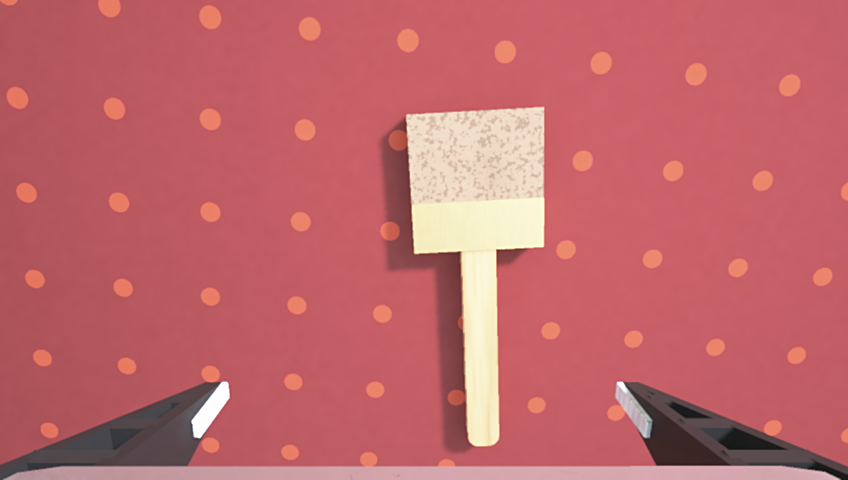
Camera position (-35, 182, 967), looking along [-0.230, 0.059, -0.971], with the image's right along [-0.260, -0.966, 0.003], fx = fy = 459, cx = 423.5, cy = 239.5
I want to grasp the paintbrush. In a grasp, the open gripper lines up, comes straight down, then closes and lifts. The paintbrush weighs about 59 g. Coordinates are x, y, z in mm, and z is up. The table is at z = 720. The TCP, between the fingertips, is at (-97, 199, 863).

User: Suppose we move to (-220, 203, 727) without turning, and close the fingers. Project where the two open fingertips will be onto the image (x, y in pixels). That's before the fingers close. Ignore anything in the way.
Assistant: (387, 440) and (549, 440)

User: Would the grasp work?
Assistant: No
